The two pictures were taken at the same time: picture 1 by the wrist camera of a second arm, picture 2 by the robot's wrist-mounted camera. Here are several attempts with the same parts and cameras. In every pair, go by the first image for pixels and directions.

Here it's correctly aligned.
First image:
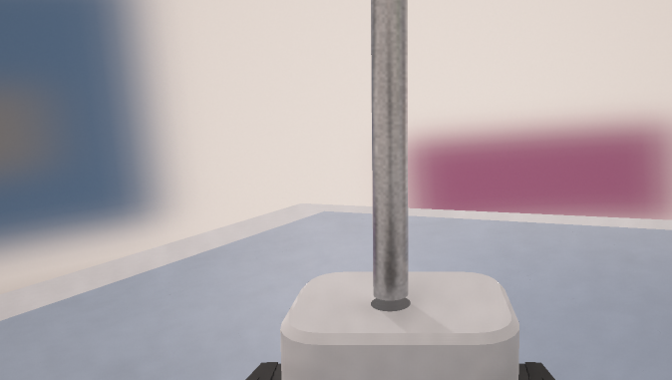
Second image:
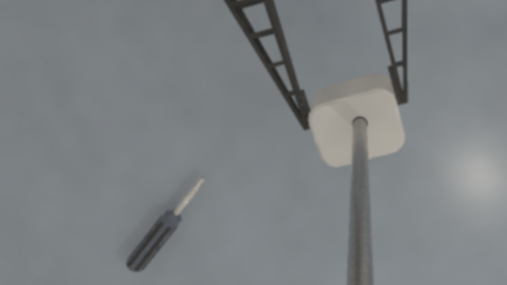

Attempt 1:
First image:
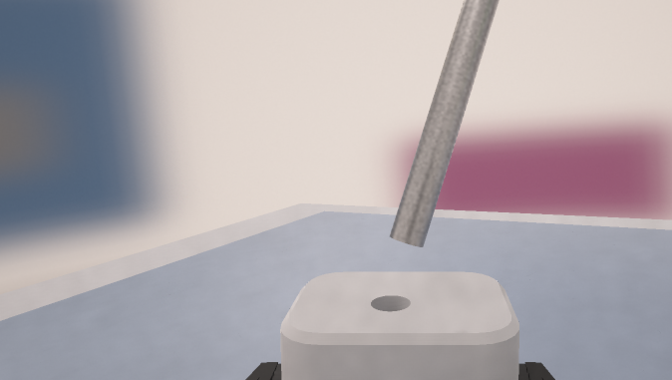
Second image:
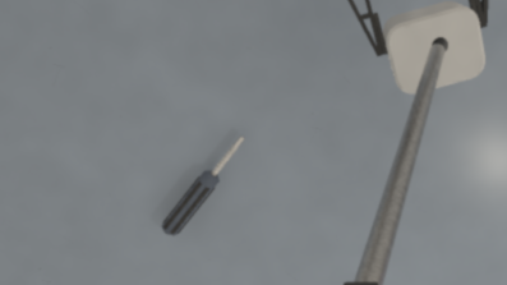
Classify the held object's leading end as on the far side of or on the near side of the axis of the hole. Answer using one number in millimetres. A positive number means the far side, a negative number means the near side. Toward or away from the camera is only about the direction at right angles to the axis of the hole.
-0.5
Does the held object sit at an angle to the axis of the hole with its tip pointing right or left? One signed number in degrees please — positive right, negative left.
-17.8
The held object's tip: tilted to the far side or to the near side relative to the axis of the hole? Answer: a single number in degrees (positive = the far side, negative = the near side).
-9.7
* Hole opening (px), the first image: (390, 303)
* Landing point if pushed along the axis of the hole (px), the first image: (406, 303)
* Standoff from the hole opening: 12.3 mm
